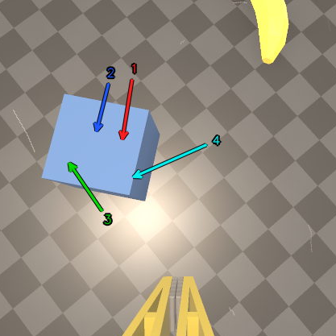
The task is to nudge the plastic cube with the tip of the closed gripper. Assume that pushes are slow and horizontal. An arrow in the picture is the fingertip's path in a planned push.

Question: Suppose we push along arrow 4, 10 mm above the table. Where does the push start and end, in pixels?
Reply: From (205, 145) to (134, 176)

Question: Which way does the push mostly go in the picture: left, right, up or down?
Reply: left

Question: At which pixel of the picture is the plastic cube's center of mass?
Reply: (108, 153)

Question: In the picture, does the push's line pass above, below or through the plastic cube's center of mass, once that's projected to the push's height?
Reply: Below it

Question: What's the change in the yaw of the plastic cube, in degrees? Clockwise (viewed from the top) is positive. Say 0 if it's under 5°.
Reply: 28
